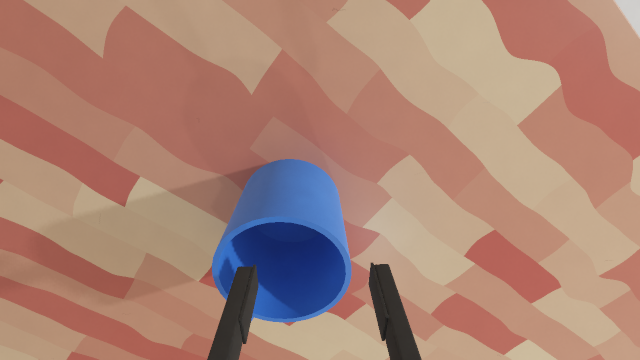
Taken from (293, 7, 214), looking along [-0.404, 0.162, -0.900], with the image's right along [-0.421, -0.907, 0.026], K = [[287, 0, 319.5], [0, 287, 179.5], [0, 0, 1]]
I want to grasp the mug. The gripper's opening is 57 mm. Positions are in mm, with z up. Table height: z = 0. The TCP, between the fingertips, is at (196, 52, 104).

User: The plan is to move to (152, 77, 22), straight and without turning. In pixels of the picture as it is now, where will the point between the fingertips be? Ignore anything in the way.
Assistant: (309, 249)

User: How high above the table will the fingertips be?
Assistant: 22 mm

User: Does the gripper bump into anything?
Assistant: Yes

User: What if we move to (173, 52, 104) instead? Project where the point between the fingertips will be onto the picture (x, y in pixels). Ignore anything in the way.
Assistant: (332, 303)

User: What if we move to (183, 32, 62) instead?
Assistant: (350, 231)

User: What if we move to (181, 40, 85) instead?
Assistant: (345, 262)
